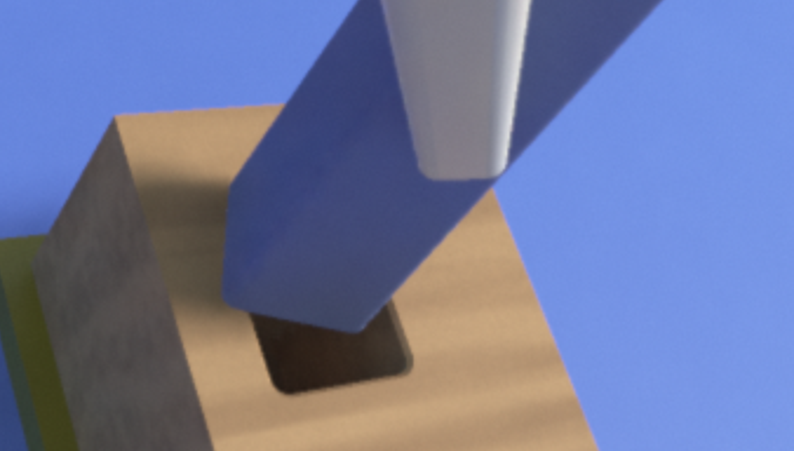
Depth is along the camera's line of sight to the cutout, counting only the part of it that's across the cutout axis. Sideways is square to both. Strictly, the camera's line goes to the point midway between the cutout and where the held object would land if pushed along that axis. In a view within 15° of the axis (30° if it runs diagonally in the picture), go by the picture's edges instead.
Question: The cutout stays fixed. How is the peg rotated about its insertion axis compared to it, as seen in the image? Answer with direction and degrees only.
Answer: clockwise 20.9 degrees

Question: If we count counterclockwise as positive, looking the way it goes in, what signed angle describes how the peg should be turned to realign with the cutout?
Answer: 20.9°

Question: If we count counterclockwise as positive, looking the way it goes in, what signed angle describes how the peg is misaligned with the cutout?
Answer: -20.9°

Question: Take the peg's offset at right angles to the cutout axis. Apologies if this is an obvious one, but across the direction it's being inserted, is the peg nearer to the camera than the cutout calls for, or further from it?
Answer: further

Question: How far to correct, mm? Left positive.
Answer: -6.9 mm
